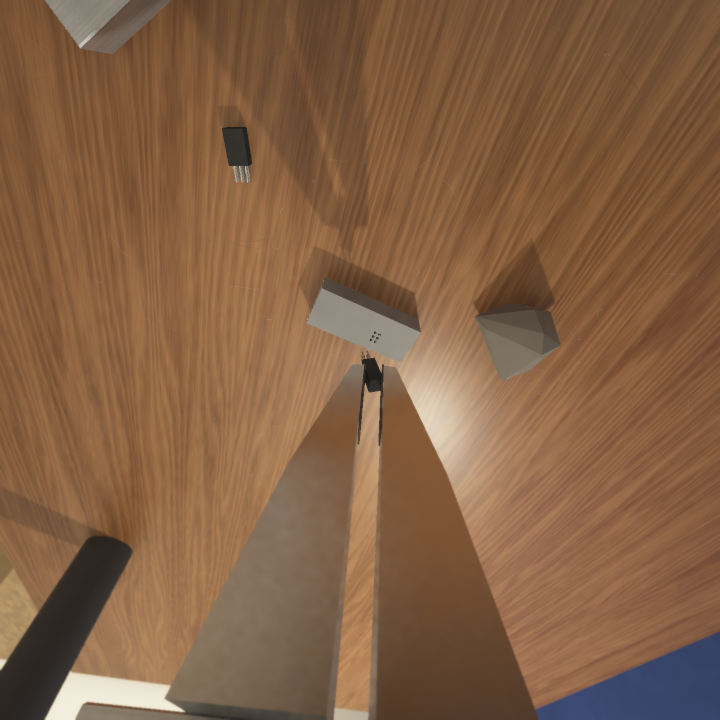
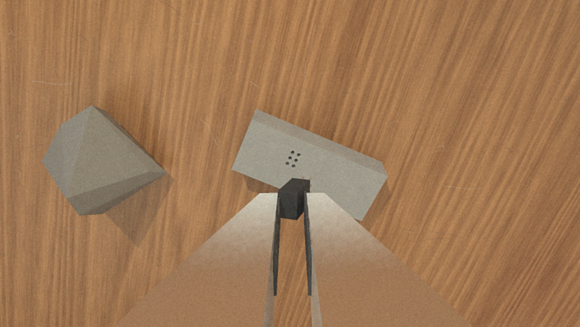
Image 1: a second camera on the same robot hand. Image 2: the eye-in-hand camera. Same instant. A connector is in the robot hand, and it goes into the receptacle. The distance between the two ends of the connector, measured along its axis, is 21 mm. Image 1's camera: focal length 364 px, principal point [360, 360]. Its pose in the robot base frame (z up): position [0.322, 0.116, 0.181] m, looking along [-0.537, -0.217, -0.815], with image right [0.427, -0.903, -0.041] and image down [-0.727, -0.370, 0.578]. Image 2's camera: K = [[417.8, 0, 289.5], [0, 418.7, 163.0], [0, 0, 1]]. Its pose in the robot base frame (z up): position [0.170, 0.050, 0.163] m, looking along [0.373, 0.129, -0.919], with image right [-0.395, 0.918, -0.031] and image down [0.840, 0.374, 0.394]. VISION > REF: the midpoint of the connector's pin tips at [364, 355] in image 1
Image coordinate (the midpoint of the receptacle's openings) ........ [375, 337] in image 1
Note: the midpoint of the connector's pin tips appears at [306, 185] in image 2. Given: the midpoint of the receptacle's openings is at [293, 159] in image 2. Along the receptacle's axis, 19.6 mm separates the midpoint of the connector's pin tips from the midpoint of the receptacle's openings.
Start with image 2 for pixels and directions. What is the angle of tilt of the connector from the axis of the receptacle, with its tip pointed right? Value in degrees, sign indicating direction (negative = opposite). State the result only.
17.1

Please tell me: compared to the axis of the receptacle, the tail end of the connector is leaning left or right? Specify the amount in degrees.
Left, 17.1°

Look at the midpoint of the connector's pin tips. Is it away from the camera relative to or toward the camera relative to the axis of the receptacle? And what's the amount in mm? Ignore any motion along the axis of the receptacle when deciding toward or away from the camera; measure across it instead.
Away, 1.2 mm

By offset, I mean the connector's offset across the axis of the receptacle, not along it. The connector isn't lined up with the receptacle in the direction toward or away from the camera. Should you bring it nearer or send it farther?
Nearer

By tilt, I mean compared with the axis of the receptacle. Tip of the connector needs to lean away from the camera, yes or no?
No

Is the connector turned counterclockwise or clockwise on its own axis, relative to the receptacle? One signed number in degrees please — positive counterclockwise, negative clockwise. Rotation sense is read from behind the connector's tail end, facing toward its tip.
23.6

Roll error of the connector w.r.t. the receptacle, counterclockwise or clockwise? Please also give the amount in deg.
Counterclockwise, 23.6°
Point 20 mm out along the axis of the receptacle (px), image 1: [374, 358]
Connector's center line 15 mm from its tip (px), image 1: [372, 377]
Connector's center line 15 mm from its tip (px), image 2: [293, 199]
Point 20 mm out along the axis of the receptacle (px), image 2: [291, 182]
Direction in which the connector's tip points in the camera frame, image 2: [0.32, -0.25, 0.91]
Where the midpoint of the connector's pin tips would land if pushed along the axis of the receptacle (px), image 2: [306, 162]
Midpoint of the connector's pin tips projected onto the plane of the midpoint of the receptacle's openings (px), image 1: [365, 334]
